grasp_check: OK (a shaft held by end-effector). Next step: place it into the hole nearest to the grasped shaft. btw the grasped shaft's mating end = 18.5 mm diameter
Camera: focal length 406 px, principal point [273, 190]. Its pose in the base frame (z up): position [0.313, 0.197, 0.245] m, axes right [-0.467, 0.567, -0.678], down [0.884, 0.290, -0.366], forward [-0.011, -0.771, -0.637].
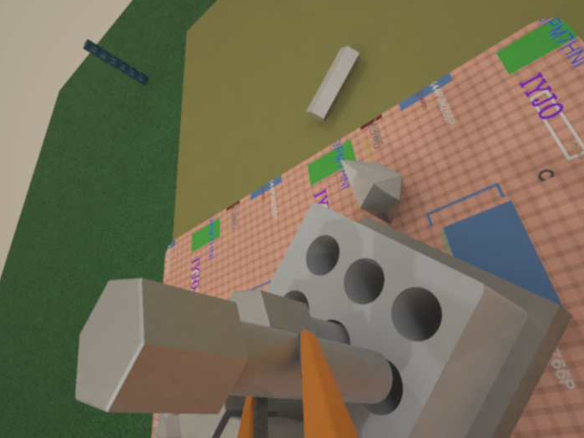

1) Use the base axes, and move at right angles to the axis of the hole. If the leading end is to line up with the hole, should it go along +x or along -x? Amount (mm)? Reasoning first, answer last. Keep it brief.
Move toward the bottom of the picture ≈ 2.9 mm, along [0.86, 0.50, 0.00]
Move to the far side ≈ 4.3 mm, along [0.50, -0.86, 0.00]
x: 2.9 × 0.86 + 4.3 × 0.5 = 4.6 mm
Answer: 4.6 mm +x
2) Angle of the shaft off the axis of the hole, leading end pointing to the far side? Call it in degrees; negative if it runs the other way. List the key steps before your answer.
Leading end at [369, 375]
50 mm back along its center line: [280, 363]
If it were straight, that would be at [280, 363]
The difference has a component of 0.0 px to the near side
At about 2.51 px/mm, that's 0.0 / 2.51 = 0.0 mm
Its tail end leans asin(0.0 / 50) = 0° that way
Answer: 0
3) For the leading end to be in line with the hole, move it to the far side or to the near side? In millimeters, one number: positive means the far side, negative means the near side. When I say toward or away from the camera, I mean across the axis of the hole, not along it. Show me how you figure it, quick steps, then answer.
Leading end at [369, 375], hole at [378, 385]
Gap along the axis ≈ 13.8 mm
Pushed straight in, it lands at [388, 378]
Its miss has a component of 9.8 px to the near side
Scale that way ≈ 2.29 px/mm
Offset = 9.8 / 2.29 = 4.3 mm
Answer: 4.3
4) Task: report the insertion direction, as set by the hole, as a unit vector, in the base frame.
[0.00, 0.00, -1.00]
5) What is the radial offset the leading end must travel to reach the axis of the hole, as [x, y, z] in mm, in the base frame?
[4.7, -2.3, 0.0]
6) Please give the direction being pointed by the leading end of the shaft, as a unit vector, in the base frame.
[0.00, 0.00, -1.00]
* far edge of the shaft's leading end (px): [348, 373]
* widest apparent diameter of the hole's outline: 59 px
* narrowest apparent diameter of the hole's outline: 47 px
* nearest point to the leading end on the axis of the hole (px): [359, 382]
